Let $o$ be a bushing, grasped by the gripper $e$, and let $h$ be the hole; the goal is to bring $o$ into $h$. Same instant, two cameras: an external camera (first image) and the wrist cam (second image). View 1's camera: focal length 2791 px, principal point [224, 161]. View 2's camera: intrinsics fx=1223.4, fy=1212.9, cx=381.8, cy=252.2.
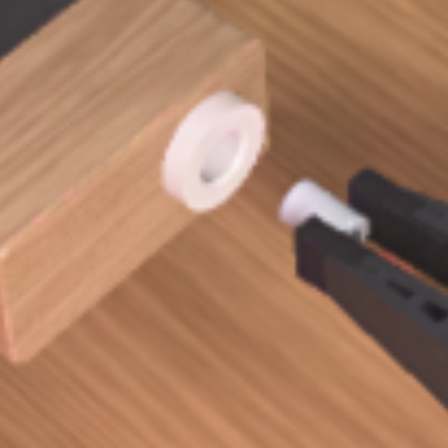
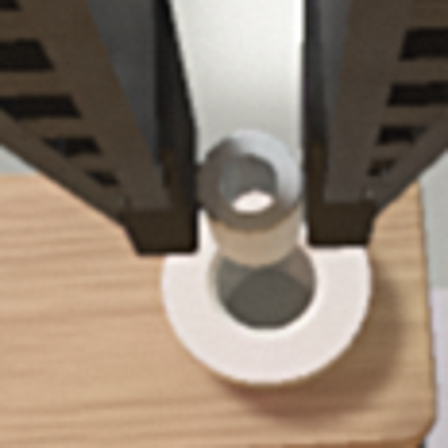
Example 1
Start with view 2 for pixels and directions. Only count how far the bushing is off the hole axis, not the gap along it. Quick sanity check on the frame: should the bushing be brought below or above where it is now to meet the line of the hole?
Below
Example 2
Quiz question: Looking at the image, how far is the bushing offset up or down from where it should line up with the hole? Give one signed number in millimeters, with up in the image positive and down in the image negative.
+2.2 mm
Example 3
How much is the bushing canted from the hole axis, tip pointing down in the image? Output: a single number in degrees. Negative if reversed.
-2
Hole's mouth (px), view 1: [224, 158]
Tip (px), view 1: [296, 201]
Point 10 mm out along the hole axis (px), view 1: [256, 179]
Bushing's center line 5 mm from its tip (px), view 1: [313, 212]
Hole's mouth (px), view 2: [266, 280]
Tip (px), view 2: [255, 219]
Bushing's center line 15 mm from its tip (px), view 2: [249, 186]
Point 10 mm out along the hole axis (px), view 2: [264, 262]
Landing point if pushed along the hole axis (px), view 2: [261, 264]
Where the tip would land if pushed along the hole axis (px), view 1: [221, 153]
